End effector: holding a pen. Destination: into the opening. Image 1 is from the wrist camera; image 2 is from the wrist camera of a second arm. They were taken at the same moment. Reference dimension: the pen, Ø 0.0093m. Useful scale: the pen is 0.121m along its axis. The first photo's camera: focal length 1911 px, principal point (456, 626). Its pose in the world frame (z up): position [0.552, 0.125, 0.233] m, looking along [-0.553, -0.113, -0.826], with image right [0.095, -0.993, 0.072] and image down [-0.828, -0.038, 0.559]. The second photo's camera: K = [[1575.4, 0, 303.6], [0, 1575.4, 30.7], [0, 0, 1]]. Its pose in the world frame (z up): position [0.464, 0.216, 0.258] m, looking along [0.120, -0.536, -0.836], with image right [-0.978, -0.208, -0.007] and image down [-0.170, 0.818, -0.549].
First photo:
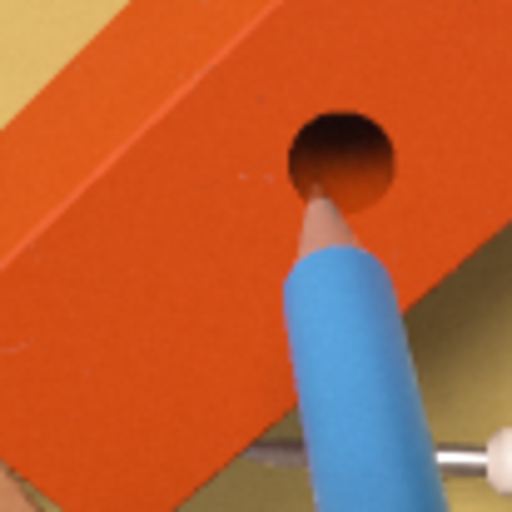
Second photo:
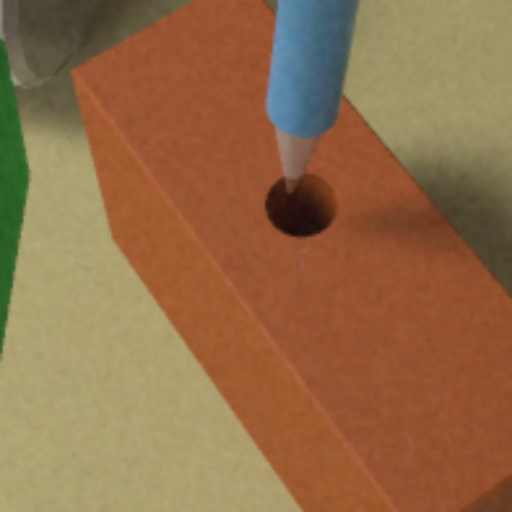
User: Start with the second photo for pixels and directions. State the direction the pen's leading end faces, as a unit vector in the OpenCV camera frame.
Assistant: [-0.09, 0.60, 0.79]

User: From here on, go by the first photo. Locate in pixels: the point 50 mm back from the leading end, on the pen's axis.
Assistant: (381, 504)

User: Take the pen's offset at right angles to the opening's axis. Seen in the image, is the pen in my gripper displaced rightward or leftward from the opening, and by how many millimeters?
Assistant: Leftward, 2.5 mm

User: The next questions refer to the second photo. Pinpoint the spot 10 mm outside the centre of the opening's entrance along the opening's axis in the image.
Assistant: (300, 171)

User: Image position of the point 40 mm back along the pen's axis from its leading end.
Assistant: (317, 10)

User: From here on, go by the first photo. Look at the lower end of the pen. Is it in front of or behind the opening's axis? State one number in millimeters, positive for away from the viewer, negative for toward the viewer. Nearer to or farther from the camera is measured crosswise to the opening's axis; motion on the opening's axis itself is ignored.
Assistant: -1.2

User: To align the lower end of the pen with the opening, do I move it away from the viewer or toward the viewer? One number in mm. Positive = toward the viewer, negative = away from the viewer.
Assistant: -1.2

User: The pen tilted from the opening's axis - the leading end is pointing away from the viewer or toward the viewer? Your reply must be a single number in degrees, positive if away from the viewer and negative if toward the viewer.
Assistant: -5

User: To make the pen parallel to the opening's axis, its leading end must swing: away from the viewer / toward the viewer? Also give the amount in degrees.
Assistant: away, 5°

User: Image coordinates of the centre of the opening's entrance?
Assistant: (342, 163)

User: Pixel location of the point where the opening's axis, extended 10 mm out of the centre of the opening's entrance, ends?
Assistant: (344, 203)

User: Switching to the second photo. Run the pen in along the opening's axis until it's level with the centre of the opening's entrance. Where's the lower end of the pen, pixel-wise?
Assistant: (291, 219)

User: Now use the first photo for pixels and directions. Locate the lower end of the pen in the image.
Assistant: (316, 188)

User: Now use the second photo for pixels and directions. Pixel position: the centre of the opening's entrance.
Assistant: (301, 204)

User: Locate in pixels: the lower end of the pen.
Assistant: (290, 190)

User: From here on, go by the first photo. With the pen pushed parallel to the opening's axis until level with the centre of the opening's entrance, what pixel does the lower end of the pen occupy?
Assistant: (315, 153)

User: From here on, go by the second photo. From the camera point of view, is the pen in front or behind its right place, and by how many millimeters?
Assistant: In front, 2.3 mm

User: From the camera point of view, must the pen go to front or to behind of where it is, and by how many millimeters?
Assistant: To behind, 2.3 mm
